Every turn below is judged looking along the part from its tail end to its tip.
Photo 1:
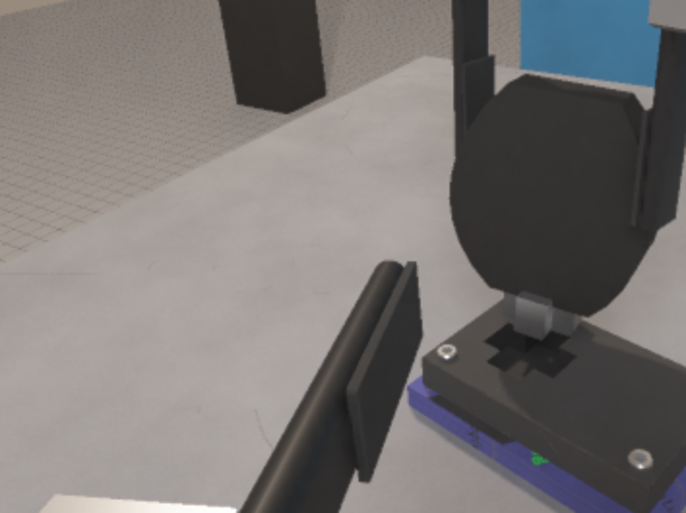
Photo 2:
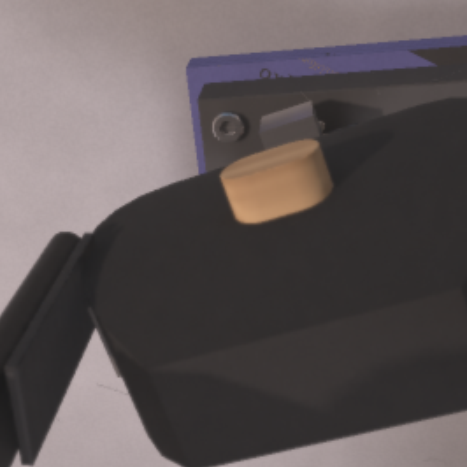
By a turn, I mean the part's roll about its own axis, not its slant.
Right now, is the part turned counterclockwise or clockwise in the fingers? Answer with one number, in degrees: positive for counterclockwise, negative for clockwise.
+18
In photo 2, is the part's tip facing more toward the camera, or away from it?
away
